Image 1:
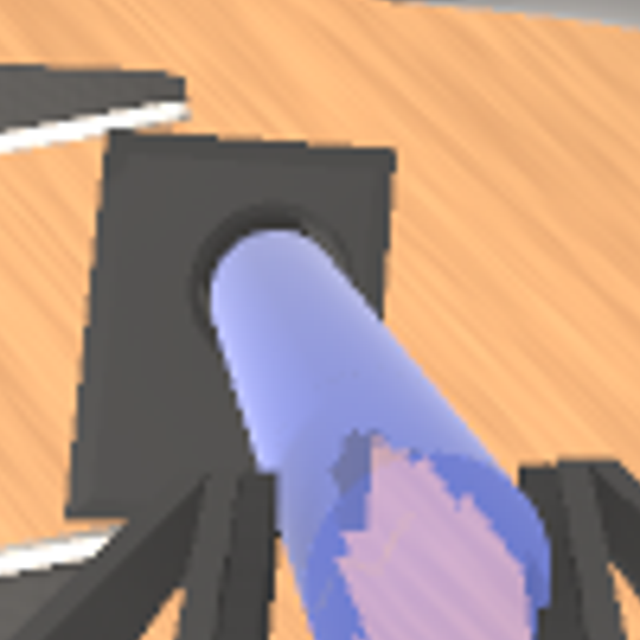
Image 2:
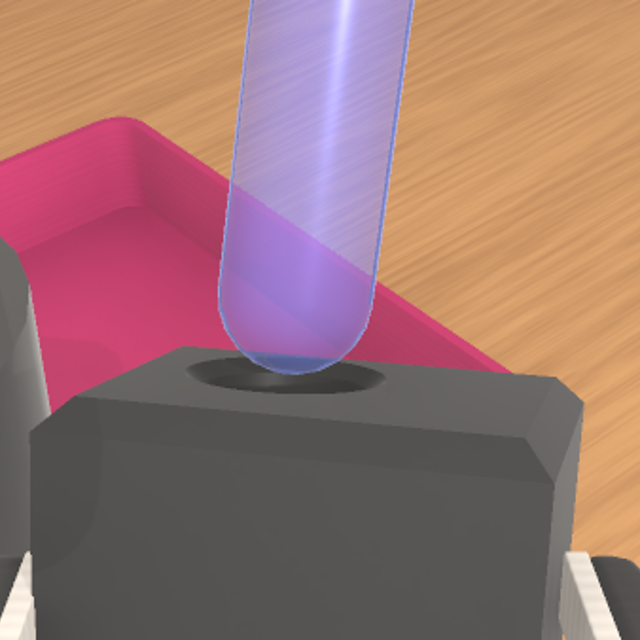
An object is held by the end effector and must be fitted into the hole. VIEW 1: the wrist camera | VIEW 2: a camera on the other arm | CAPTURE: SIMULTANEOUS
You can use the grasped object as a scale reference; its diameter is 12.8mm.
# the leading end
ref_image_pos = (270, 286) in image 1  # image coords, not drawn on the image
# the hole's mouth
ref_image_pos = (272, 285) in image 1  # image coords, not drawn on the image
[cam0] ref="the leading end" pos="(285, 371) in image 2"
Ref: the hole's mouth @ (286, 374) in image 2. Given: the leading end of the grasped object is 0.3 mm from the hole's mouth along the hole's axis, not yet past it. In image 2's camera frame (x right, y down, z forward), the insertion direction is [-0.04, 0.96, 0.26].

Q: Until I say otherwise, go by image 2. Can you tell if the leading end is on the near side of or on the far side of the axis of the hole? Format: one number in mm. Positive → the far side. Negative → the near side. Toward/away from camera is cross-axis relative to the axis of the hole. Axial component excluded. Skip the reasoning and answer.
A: 0
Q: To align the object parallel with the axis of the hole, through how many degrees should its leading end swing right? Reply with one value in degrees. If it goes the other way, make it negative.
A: 4.9
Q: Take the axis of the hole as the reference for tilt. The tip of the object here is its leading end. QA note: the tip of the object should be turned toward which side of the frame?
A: Right
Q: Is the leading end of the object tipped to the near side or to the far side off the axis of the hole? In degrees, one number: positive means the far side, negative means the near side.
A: -1.5
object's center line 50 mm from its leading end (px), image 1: (323, 384)
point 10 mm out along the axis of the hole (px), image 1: (276, 293)
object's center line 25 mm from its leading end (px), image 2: (324, 61)
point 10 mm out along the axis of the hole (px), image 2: (290, 253)
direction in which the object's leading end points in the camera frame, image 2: [-0.13, 0.96, 0.24]
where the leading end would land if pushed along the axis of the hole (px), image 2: (285, 374)
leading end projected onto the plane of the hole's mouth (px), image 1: (270, 286)
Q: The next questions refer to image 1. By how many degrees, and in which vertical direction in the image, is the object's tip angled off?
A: 4.5° up
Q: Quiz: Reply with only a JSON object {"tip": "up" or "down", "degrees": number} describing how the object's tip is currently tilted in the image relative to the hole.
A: {"tip": "up", "degrees": 4.5}
